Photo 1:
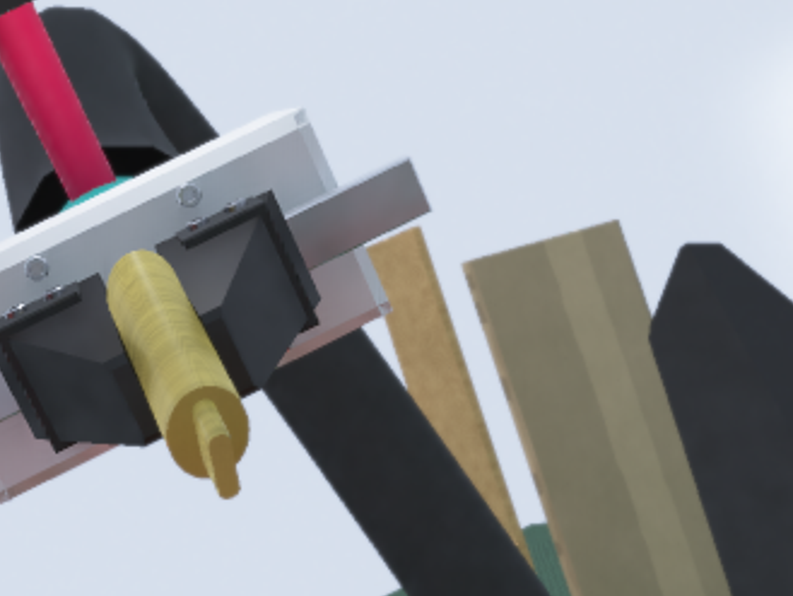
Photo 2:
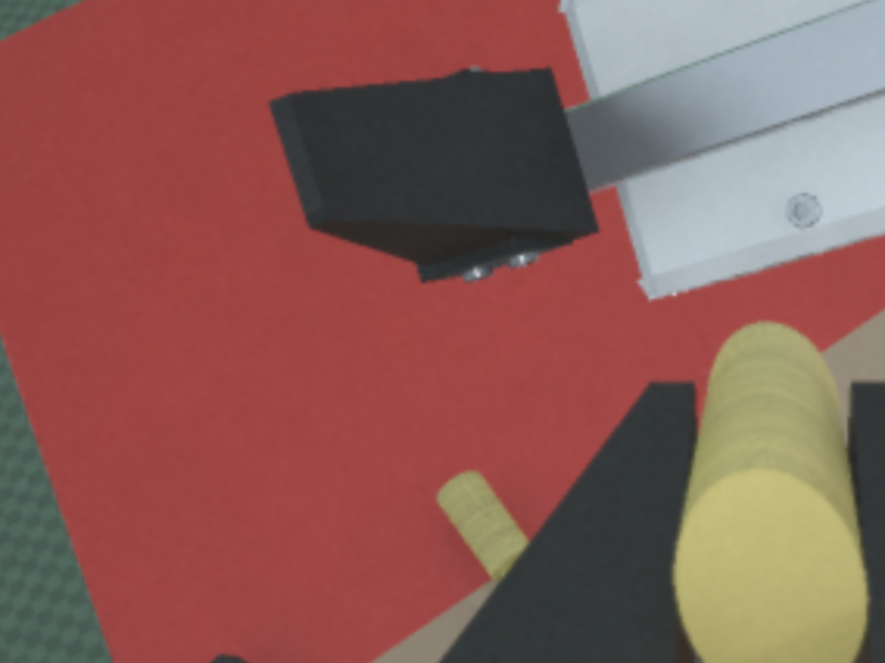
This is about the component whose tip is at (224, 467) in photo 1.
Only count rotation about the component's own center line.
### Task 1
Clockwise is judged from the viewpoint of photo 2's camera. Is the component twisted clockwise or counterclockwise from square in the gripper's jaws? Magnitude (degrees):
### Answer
11° counterclockwise

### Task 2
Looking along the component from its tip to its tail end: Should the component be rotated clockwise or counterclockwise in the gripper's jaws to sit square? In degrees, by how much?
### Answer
11° counterclockwise
